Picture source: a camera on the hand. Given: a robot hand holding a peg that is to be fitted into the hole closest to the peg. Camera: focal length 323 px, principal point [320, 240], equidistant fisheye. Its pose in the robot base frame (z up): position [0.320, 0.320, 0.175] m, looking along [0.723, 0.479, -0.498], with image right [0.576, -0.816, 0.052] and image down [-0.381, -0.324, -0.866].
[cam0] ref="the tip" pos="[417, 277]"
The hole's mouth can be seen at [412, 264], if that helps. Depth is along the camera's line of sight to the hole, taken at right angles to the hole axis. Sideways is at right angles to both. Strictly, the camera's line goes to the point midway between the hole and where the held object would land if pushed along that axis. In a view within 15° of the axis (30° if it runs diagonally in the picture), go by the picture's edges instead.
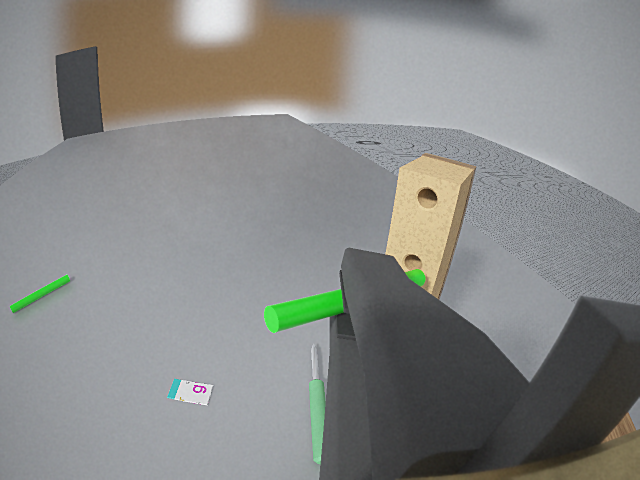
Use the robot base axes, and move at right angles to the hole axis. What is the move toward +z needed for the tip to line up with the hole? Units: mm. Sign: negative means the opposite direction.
-0.1
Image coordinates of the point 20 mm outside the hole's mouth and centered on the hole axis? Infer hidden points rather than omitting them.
[396, 283]
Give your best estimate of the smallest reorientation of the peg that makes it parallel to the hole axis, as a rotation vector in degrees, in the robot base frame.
[0, -12, 17]
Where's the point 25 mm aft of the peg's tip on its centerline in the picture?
[384, 288]
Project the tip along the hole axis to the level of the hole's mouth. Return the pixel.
[424, 268]
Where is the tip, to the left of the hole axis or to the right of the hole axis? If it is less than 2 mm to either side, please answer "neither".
right
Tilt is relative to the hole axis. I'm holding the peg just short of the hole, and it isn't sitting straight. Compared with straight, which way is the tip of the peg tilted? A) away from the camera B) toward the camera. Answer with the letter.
A
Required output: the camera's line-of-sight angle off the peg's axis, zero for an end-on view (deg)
35
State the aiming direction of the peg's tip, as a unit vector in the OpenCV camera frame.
[0.77, -0.08, 0.64]
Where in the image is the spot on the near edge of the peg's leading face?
[423, 271]
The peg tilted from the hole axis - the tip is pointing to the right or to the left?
right
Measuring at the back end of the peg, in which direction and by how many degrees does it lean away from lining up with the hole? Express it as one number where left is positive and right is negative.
+20°
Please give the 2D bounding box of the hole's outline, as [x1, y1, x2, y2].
[403, 255, 421, 272]
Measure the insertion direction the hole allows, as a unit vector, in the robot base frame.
[1.00, 0.00, 0.00]
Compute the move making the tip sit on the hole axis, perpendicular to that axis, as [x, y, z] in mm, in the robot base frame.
[0.0, 6.6, -0.1]
